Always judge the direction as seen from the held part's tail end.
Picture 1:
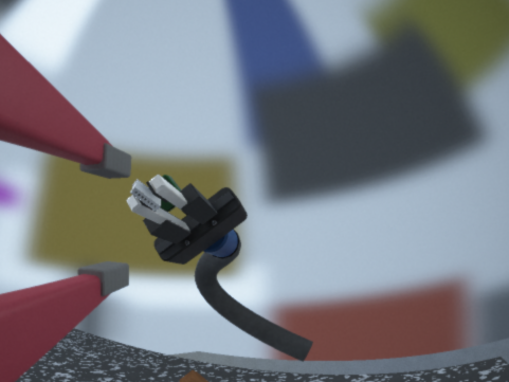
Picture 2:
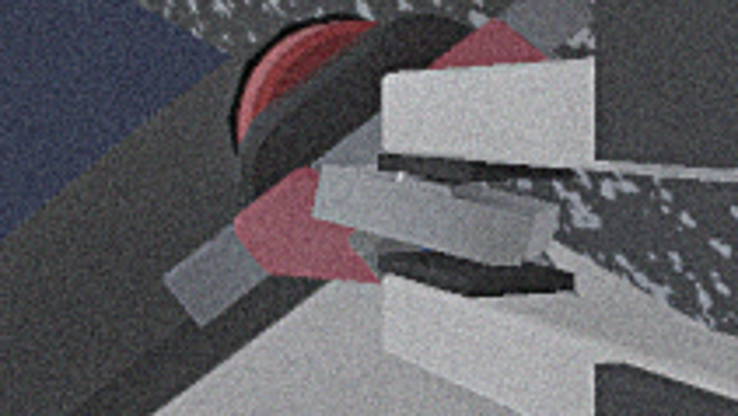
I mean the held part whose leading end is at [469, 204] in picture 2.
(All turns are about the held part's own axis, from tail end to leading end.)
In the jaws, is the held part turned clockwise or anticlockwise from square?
clockwise
